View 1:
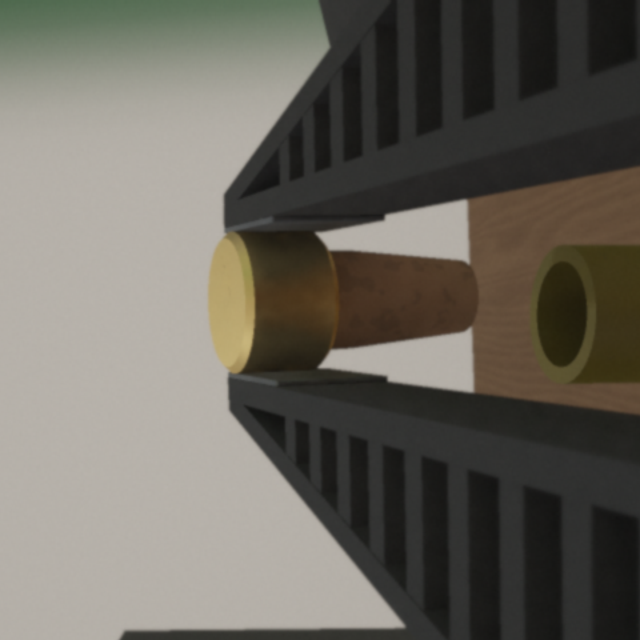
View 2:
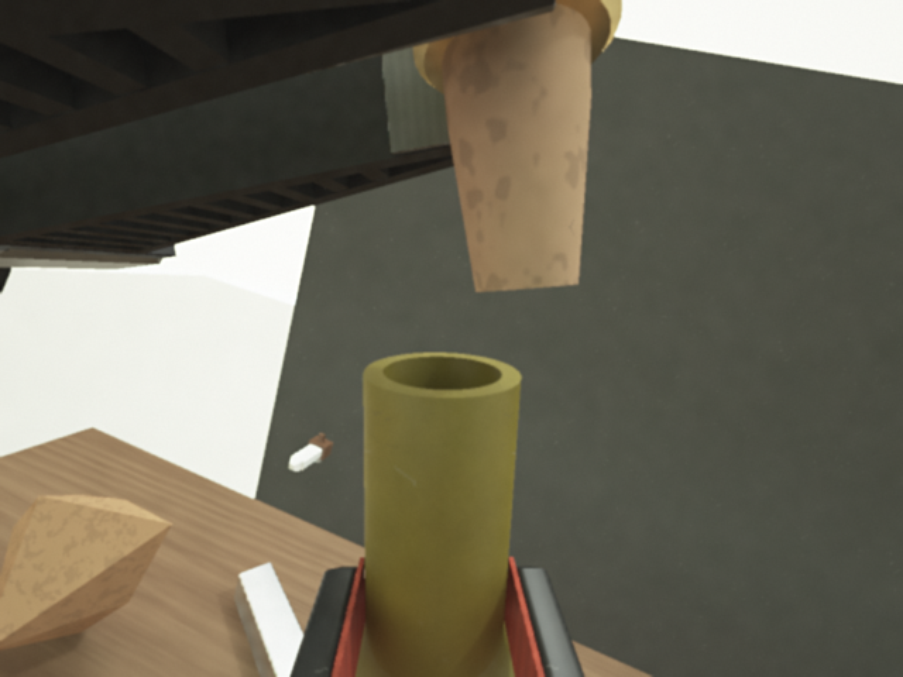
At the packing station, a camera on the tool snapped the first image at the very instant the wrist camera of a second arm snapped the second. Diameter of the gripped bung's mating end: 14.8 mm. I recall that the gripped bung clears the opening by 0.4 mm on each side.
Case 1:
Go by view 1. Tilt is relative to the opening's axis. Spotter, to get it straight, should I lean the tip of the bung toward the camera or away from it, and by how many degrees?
Toward the camera, 7°
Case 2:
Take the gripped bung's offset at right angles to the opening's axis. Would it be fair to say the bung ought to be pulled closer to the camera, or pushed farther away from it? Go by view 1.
pulled
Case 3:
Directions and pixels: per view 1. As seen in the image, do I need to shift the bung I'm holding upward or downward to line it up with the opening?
downward
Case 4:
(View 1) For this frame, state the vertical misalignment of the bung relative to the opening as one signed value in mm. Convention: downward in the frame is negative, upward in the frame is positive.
+2.7 mm
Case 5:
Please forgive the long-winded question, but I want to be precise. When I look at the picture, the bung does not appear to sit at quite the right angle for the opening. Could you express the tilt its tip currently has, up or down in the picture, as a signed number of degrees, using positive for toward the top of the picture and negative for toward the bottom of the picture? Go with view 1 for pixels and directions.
+2°
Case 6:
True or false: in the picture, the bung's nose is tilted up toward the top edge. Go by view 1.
True
